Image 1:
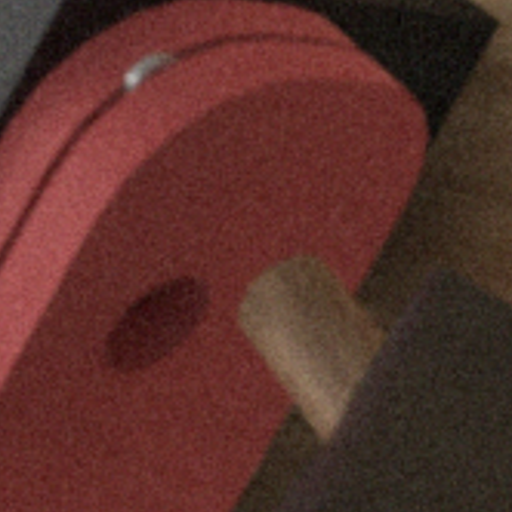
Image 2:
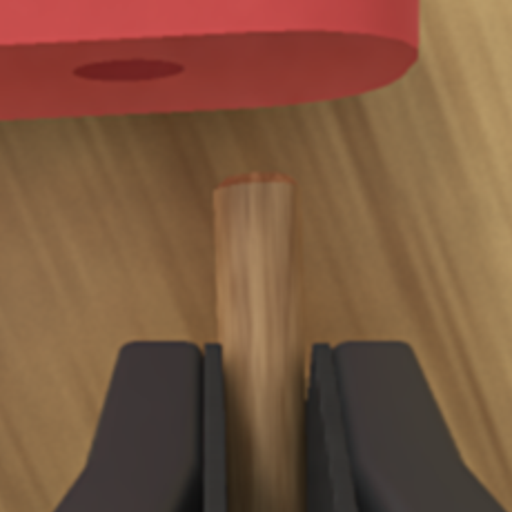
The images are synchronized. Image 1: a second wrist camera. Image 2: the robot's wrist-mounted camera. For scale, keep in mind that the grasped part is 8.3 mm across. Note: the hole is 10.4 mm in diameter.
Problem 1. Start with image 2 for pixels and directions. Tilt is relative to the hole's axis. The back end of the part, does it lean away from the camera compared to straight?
No

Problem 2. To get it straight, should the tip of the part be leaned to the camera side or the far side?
Lean it 5° to the camera side.

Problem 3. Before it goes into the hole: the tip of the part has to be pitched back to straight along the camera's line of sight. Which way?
Toward the lens

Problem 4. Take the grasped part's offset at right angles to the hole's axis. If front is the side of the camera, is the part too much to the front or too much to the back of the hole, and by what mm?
Too much to the front, 0.8 mm.

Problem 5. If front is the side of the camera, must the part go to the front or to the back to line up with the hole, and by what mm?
To the back, 0.8 mm.

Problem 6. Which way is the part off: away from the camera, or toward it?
toward

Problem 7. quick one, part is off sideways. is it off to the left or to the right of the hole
to the right

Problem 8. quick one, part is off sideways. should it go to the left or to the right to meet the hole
to the left
